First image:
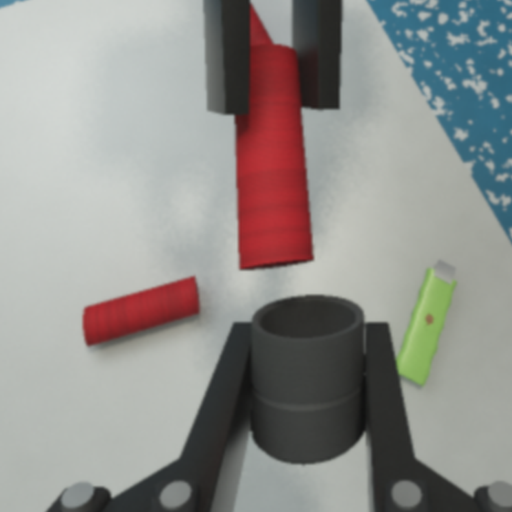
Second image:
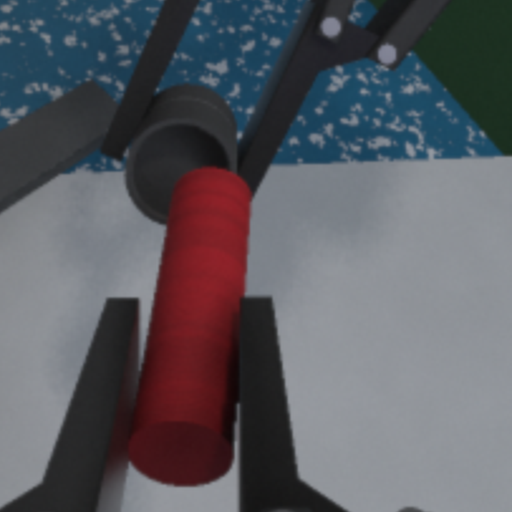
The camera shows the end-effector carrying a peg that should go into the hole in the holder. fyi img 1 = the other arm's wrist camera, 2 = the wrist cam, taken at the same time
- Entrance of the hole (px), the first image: [308, 315]
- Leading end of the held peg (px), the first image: [276, 265]
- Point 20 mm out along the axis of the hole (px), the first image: [307, 223]
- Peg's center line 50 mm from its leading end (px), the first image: [265, 58]
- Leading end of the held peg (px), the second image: [211, 197]
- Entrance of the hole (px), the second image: [180, 173]
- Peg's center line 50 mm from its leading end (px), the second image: [180, 450]
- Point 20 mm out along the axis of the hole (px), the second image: [173, 217]
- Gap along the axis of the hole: 0.012 m
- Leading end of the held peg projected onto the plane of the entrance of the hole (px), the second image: [213, 172]
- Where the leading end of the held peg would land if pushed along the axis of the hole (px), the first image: [277, 322]

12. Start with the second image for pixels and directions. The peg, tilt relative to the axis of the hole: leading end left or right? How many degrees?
Right, 1.3°

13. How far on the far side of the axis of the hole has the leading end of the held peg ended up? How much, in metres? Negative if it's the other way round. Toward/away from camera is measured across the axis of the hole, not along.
-0.001

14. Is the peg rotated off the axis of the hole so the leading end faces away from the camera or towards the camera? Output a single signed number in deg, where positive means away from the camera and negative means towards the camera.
-21.2

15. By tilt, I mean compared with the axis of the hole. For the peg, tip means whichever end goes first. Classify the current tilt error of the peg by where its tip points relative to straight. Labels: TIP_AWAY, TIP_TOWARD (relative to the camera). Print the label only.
TIP_TOWARD

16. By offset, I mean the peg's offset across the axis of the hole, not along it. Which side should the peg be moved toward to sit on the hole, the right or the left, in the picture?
left

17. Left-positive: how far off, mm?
-7 mm

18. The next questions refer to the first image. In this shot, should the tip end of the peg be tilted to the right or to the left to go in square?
It should be tilted to the left.

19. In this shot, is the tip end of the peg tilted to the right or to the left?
It's tilted to the right.
